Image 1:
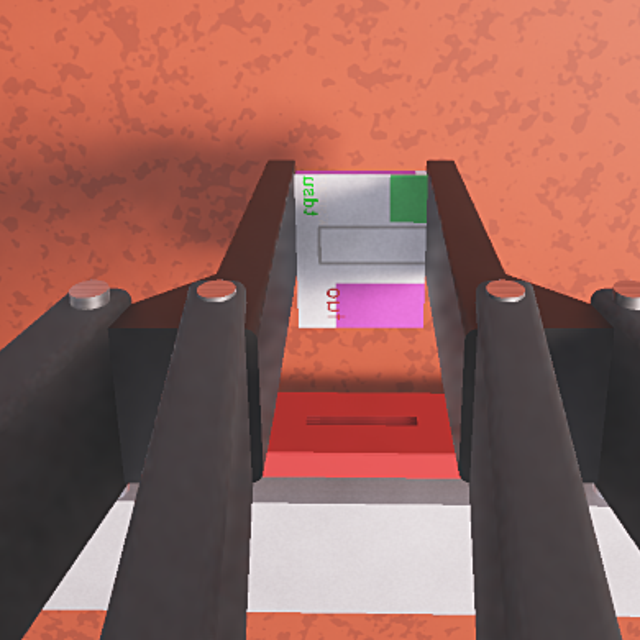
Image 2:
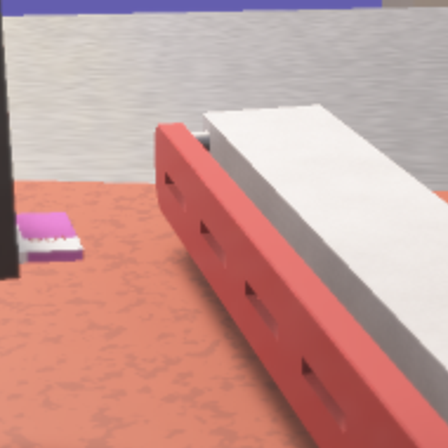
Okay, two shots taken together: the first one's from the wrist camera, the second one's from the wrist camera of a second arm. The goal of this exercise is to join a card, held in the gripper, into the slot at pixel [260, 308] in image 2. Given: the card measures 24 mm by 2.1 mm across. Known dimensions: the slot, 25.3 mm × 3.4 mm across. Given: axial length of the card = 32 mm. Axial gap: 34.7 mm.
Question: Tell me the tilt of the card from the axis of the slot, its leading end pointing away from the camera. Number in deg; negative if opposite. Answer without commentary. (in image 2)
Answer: 0.7

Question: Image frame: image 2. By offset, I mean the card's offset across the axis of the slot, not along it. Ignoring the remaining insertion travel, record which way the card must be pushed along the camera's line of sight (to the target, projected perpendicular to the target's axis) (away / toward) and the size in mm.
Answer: Away, 5.6 mm

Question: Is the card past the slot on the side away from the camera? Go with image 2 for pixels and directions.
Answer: No

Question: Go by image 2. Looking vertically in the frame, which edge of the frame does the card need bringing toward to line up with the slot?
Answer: The bottom edge

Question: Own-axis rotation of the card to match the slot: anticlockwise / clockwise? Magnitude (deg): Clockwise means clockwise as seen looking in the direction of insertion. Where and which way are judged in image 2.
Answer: Clockwise, 0.8°

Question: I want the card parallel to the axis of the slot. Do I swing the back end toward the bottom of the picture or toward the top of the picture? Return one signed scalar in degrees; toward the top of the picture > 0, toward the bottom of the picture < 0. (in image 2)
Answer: -2.2

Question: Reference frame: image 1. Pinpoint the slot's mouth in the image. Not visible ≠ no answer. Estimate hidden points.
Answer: [361, 420]

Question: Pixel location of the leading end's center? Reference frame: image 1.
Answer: [360, 325]

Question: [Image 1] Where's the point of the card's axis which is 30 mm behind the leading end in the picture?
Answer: [361, 182]

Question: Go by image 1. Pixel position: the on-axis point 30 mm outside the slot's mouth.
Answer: [361, 303]

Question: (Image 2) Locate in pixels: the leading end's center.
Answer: [74, 235]

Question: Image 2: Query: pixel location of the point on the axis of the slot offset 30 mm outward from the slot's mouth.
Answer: [104, 322]

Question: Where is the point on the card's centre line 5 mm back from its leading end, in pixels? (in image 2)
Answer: [47, 236]

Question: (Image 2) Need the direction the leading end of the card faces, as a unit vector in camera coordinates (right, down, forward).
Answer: [0.98, -0.07, 0.19]

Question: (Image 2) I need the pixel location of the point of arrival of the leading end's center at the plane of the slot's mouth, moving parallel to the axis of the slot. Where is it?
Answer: [260, 220]

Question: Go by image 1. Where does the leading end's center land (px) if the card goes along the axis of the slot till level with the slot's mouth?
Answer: [360, 472]

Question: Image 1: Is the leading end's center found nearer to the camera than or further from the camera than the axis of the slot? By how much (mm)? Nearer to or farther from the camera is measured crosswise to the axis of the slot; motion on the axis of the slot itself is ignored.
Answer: Nearer, 17.3 mm

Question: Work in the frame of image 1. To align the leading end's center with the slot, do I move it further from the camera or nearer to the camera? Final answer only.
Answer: Further
